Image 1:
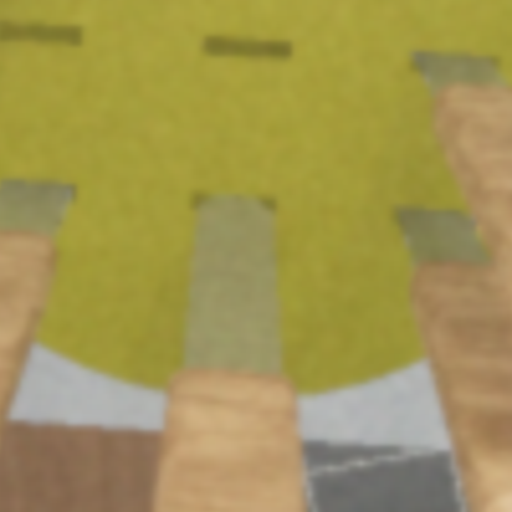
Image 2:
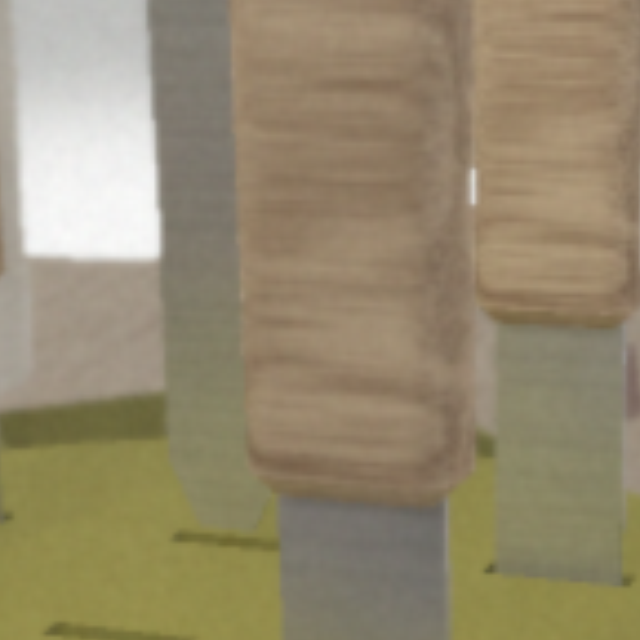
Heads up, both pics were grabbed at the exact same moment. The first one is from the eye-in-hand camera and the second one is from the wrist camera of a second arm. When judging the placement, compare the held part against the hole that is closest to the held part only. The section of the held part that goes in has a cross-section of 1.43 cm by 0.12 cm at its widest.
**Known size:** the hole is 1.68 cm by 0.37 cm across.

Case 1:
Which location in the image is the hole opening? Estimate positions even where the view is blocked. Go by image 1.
[234, 203]
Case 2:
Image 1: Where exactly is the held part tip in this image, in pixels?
[235, 197]
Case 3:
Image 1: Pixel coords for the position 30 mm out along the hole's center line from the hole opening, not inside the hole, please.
[234, 269]
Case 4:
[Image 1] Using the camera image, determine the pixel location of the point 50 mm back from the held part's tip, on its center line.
[233, 316]
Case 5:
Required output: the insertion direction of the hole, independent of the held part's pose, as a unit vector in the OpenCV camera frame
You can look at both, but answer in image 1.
[0.01, -0.31, 0.95]
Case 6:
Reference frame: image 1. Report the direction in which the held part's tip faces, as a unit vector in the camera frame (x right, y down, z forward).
[0.01, -0.30, 0.95]
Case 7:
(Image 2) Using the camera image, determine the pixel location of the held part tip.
[228, 527]
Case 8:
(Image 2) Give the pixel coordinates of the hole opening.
[236, 541]
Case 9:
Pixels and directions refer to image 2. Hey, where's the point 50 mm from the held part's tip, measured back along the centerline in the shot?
[210, 106]
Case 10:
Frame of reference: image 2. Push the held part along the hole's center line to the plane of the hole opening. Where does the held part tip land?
[229, 548]
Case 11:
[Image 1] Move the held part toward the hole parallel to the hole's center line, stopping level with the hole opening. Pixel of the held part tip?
[235, 192]
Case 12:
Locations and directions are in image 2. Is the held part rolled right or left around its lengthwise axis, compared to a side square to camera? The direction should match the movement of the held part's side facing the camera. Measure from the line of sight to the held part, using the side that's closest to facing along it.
left
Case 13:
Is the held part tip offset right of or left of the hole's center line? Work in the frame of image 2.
left
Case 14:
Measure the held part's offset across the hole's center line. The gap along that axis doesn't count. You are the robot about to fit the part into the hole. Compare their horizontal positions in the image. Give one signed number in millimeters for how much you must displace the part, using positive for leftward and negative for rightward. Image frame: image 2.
-1.0 mm
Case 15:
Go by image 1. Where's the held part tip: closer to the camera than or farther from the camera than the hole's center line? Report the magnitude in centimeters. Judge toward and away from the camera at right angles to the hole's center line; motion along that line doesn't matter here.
closer, 0.25 cm
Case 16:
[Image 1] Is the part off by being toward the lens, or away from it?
Toward the lens, 2.5 mm.
